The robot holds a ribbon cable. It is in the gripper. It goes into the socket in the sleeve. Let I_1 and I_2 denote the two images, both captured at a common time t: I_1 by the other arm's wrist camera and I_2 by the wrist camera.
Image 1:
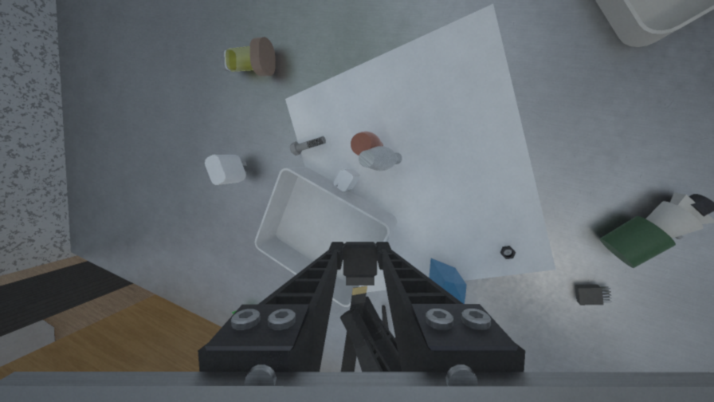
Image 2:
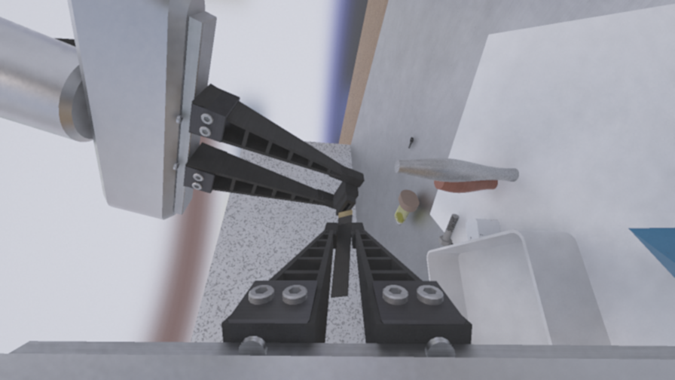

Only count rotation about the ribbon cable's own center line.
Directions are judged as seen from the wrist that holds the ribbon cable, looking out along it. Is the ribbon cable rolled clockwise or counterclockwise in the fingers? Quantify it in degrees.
Counterclockwise, 27°

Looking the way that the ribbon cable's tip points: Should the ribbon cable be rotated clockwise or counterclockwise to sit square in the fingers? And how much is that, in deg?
Clockwise, 27°
